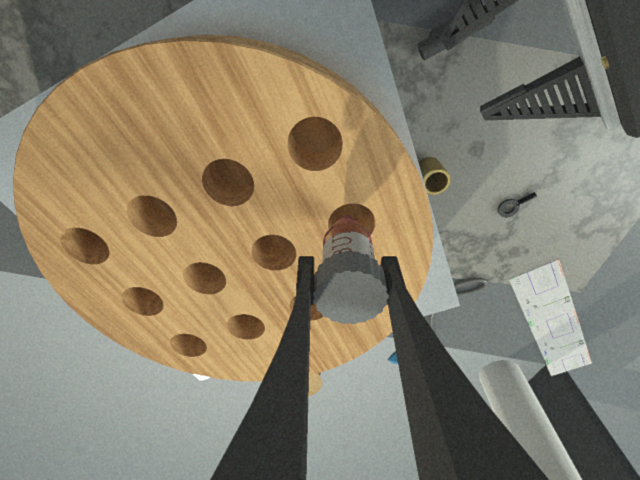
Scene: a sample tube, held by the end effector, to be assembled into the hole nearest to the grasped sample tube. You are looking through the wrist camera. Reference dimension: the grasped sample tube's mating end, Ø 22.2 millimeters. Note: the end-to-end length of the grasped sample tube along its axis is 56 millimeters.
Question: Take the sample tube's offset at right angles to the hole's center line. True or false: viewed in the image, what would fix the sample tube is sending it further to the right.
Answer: True
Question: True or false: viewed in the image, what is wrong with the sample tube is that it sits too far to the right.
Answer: False
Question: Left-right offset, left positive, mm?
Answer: 2.5 mm
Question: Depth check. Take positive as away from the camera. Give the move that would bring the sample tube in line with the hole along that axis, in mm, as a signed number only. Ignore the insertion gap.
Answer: +5.2
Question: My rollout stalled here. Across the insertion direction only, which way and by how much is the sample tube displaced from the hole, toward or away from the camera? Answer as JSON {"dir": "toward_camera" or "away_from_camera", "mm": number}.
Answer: {"dir": "toward_camera", "mm": 5.2}
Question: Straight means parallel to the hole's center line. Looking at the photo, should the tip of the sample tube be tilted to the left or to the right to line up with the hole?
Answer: To the left.
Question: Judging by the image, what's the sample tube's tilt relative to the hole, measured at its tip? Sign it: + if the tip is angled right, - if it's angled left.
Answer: 2.1°
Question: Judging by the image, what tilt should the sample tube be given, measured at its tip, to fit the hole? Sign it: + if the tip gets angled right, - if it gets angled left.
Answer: -2.1°
